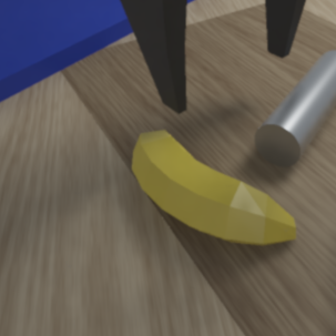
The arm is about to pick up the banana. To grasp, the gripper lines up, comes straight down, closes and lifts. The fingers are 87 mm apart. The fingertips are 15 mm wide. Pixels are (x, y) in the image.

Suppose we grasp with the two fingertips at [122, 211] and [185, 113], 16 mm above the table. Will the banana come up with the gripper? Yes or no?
No
